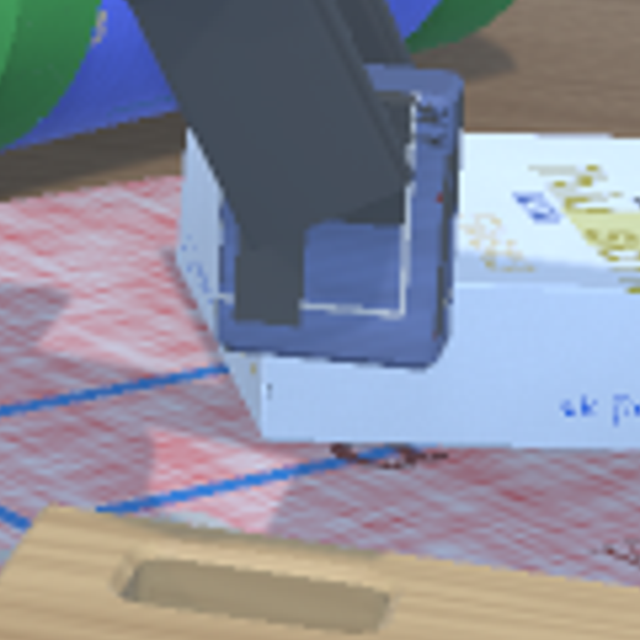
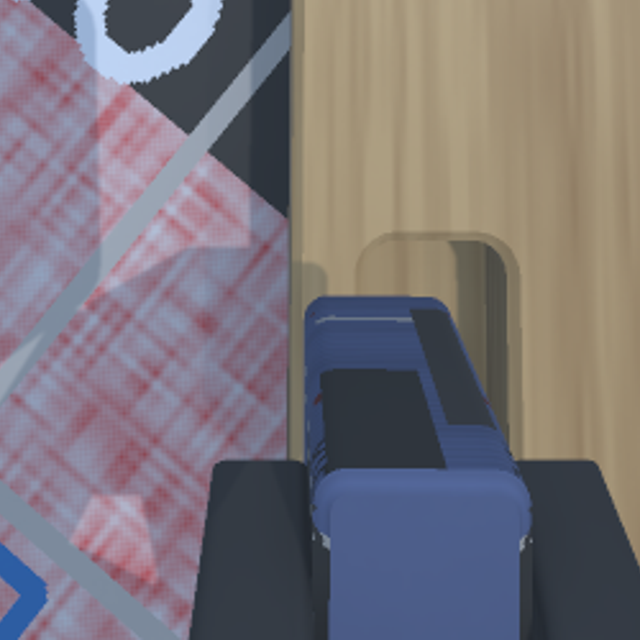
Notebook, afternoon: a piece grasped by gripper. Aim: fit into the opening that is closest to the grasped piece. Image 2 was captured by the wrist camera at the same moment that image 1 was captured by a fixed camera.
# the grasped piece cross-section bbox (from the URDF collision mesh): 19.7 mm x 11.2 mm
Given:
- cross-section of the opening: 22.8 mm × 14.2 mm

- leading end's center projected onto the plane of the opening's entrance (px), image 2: (351,325)
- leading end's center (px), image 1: (332,346)
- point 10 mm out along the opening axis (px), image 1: (266,479)
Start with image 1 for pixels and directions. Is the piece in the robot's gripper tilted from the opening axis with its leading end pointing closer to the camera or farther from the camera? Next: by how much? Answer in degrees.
2° closer
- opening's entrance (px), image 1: (256,586)
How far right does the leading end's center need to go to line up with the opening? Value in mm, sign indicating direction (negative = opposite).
-4.8
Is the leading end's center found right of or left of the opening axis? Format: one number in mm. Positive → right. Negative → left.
4.8
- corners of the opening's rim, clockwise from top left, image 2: (365,243), (508,243), (512,489), (365,489)
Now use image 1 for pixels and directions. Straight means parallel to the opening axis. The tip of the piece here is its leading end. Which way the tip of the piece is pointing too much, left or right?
It points too much to the right.
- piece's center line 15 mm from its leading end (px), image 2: (400,556)
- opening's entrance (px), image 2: (438,364)
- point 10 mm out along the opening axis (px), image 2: (459,413)
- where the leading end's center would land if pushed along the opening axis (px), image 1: (313,560)
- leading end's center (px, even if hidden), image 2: (376,425)
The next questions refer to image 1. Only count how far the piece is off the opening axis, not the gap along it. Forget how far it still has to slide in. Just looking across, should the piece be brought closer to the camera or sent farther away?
closer
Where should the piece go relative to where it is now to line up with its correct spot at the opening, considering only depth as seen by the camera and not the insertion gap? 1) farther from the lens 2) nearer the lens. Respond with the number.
2
